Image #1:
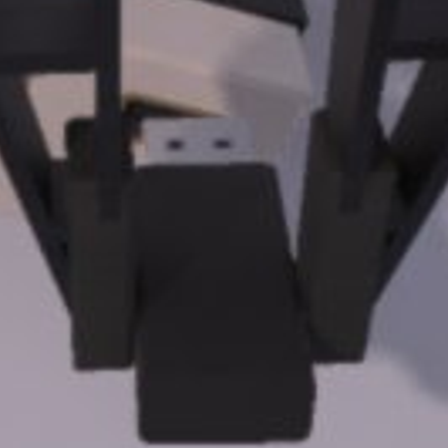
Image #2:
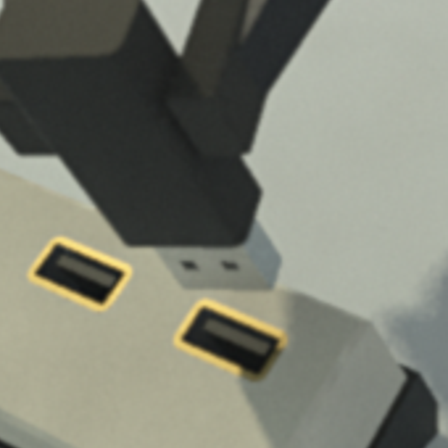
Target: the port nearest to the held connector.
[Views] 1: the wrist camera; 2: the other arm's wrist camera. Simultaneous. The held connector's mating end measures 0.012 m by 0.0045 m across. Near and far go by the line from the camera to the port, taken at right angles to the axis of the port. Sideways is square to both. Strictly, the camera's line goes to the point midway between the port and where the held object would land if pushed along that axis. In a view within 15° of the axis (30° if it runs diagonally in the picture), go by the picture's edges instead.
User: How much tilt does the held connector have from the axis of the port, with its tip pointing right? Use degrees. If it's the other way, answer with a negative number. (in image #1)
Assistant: 1
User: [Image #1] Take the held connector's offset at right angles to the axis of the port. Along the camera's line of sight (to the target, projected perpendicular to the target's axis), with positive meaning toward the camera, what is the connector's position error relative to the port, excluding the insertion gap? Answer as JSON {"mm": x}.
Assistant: {"mm": 4.1}
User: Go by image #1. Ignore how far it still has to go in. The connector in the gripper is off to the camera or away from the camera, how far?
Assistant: To the camera, 4.1 mm.
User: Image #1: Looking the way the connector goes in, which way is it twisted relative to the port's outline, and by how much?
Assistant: Counterclockwise, 20°
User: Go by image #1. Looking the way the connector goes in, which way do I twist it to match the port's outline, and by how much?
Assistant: Clockwise, 20°
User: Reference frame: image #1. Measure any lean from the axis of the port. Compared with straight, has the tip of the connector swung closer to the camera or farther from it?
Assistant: farther
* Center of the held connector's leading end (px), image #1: (195, 133)
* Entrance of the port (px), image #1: (169, 127)
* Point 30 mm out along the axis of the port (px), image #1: (188, 289)
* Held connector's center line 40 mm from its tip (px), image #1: (220, 363)
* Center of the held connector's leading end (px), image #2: (233, 275)
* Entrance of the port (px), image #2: (230, 339)
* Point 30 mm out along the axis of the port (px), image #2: (129, 211)
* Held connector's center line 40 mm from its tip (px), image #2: (88, 64)
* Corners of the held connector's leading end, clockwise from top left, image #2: (194, 258), (284, 258), (274, 292), (183, 291)
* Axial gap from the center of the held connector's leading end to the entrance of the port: 8.0 mm
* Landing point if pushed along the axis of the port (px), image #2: (256, 306)
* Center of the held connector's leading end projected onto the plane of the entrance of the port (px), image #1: (189, 95)
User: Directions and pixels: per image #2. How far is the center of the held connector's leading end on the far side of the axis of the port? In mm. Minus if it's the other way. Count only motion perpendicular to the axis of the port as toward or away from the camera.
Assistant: 1.4
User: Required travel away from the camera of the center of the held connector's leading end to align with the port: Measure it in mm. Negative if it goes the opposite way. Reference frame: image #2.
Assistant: -1.4
